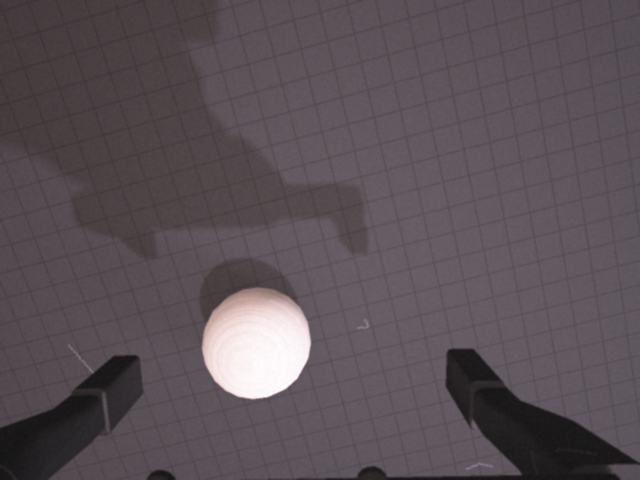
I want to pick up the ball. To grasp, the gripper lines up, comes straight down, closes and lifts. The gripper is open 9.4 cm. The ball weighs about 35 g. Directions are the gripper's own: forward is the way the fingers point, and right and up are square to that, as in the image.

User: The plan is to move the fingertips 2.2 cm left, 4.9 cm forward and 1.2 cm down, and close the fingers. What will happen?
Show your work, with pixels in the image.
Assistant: Open fingertips: (147, 344) and (358, 340)
Their height above the table: 2.9 cm
Way in: clear.
The fingers overlap it by 2.0 cm from their tips.
Width at the pads: 4.6 cm
Once gripped, the pads press on it about 10° from head-on.
Weight: about 35 g
Center of mass: (257, 340), 0.2 cm horizontally from the middle of where it's gripped
The pads can hold that.
Answer: It's held firmly, and lifts cleanly.

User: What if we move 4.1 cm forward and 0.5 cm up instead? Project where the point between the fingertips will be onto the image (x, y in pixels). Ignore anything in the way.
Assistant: (300, 309)

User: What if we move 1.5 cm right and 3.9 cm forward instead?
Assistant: (338, 322)
